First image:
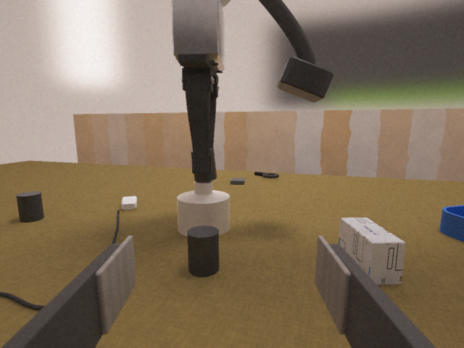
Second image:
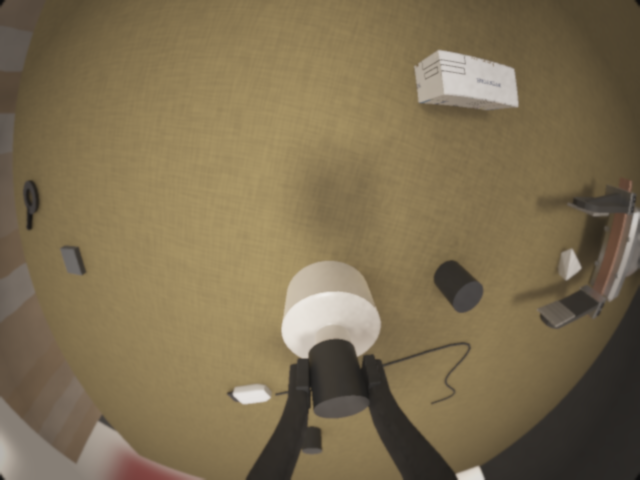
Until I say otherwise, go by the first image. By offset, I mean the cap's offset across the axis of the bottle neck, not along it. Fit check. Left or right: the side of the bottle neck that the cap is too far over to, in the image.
Right

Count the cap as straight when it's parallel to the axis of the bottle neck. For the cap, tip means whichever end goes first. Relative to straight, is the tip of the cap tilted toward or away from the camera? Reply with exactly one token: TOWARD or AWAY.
AWAY

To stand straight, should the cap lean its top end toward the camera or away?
away

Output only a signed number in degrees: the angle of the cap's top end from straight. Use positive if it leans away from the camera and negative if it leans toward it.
-3

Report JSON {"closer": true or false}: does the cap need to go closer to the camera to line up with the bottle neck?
{"closer": true}

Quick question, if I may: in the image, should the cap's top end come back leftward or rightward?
It should come back 6° rightward.

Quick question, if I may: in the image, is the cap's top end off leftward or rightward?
It is off 6° leftward.
